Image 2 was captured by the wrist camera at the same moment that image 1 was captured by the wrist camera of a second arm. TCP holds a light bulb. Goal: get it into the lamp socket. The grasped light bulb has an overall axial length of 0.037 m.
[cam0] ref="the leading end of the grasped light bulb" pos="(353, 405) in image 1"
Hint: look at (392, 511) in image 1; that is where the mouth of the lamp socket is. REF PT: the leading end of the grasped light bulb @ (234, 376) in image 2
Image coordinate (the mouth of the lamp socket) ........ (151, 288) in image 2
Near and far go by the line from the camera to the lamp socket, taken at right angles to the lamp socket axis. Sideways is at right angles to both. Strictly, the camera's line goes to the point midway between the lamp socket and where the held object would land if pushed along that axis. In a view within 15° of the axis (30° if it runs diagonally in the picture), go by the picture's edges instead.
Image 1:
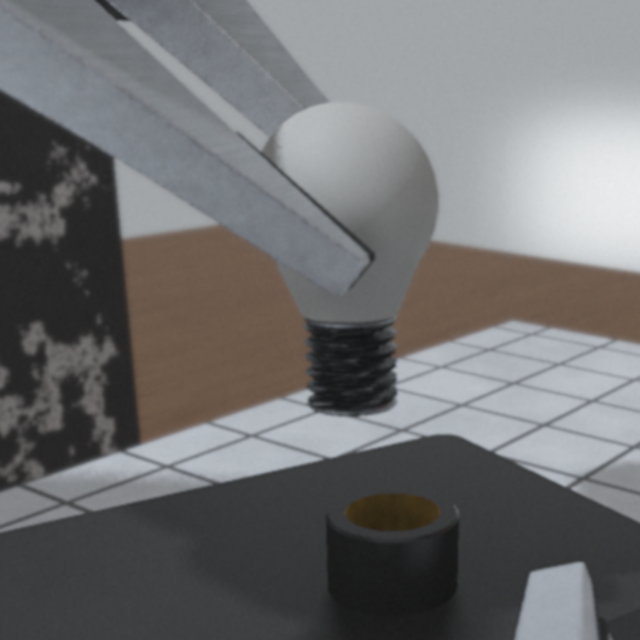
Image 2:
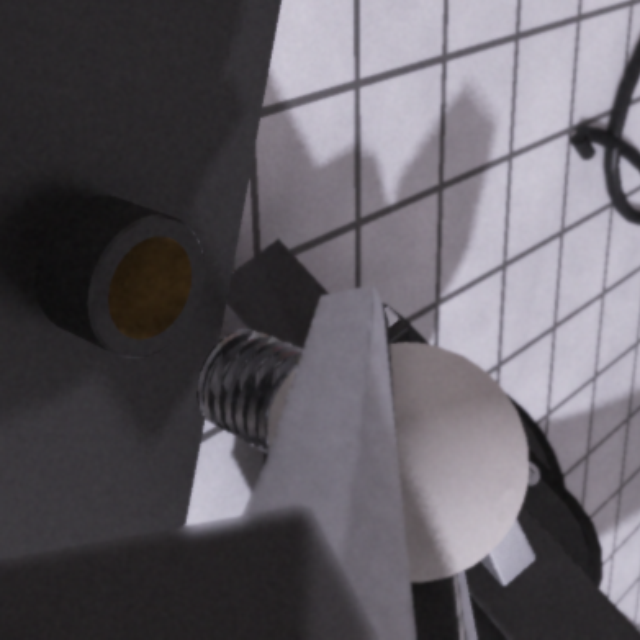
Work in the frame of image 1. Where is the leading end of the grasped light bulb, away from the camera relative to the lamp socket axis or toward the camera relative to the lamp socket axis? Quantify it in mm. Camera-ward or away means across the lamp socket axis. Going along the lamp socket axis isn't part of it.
3 mm toward
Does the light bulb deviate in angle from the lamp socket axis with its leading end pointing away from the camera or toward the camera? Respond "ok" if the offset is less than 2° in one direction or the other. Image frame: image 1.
toward
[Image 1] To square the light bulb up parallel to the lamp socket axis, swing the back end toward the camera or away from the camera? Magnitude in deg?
3.0° toward
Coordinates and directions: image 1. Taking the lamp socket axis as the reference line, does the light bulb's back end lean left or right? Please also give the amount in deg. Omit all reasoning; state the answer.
1.0° left
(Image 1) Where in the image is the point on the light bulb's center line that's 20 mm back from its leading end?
(347, 249)
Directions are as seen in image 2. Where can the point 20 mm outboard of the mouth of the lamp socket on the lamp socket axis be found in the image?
(267, 336)
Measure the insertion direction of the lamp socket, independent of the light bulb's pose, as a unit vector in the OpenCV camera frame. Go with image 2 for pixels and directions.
[-0.75, -0.25, 0.61]
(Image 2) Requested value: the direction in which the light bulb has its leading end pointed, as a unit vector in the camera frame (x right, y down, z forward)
[-0.72, -0.23, 0.66]
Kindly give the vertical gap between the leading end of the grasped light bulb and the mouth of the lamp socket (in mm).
16
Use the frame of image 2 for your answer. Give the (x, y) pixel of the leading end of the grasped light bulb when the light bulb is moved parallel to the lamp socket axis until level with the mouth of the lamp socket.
(141, 334)
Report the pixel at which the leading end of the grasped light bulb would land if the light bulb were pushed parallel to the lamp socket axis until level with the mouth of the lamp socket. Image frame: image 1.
(355, 520)
